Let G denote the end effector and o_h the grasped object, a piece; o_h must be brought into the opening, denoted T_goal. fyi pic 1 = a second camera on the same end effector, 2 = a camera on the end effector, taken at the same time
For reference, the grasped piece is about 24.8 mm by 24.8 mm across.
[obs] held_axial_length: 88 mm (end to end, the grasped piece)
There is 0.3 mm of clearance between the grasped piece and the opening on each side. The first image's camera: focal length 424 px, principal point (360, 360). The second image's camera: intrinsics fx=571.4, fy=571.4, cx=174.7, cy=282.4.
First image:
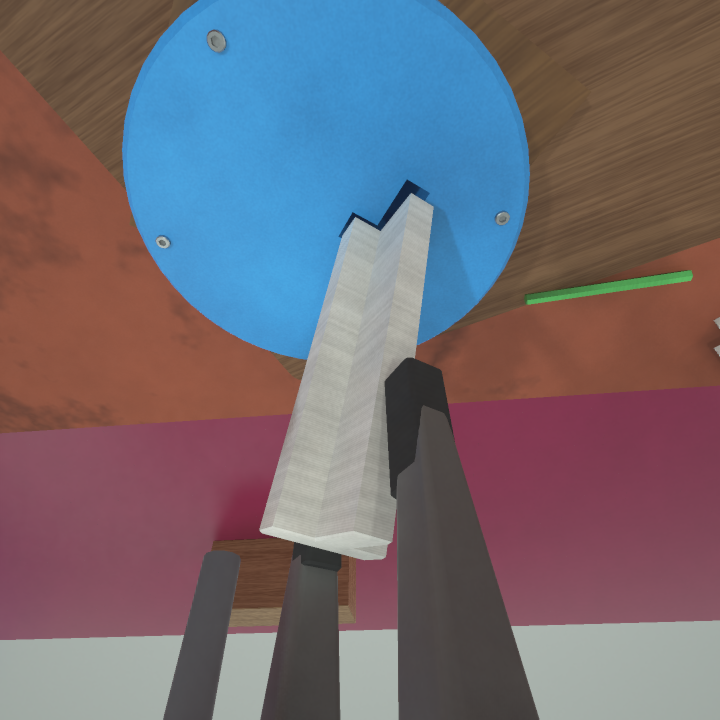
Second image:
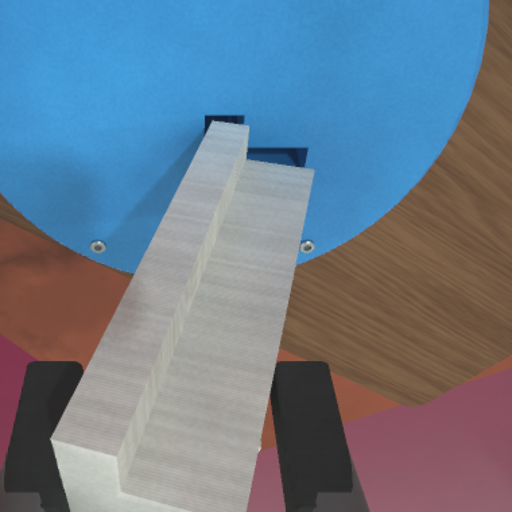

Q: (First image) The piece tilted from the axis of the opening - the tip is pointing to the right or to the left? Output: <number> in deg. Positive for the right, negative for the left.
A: +12
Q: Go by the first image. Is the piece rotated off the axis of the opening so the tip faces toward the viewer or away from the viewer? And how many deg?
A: 11° toward
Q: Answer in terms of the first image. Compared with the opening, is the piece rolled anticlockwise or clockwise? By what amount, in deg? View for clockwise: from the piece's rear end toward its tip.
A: 0°
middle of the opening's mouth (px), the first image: (394, 222)
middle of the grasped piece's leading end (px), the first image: (398, 227)
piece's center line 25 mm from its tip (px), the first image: (386, 291)
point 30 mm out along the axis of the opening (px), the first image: (401, 278)
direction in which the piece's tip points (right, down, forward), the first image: [0.17, -0.83, 0.52]
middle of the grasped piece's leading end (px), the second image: (260, 174)
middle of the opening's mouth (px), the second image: (254, 161)
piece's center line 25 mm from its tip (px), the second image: (240, 235)
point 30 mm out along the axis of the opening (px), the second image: (268, 241)
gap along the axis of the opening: 0.0050 m
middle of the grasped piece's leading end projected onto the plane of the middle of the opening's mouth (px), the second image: (258, 162)
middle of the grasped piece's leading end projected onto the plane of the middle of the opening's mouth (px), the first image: (396, 219)
